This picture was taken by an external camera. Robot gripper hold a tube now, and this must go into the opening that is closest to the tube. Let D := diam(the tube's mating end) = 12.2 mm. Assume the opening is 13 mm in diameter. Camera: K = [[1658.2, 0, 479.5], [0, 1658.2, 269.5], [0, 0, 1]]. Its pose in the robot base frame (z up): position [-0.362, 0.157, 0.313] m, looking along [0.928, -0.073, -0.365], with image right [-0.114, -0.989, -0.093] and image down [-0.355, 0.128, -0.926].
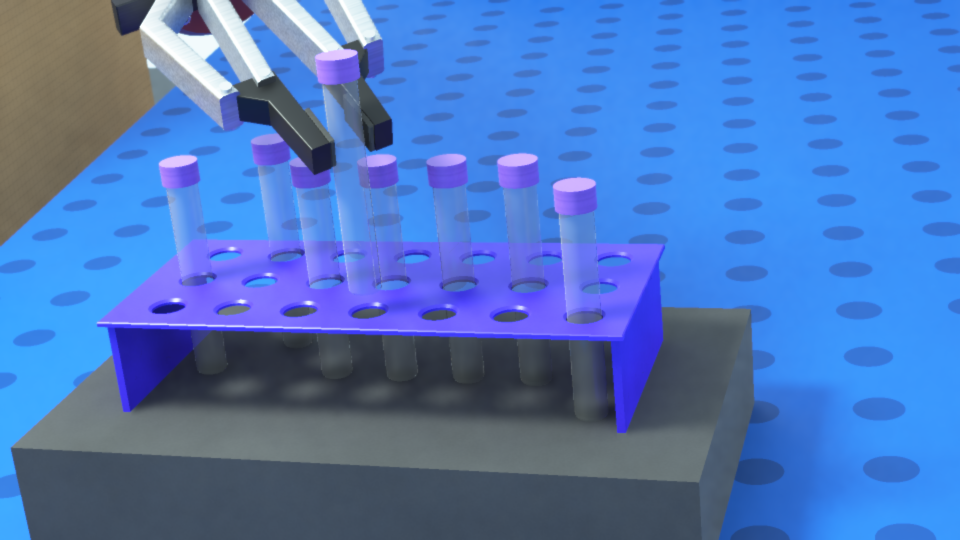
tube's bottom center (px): [365, 289]
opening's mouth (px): [368, 310]
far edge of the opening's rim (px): [367, 304]
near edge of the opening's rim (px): [369, 317]
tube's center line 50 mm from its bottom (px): [349, 159]
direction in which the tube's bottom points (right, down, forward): [0.09, 0.93, 0.37]
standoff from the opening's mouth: 8 mm
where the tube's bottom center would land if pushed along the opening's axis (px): [368, 311]

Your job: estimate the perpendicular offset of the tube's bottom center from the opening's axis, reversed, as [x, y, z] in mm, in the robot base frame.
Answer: [0.3, 0.0, 0.0]

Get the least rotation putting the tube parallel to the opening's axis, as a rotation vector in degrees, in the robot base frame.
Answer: [0, 0, 0]

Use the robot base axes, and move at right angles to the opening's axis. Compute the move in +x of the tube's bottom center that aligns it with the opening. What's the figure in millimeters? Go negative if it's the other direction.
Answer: 0
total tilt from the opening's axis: 0°
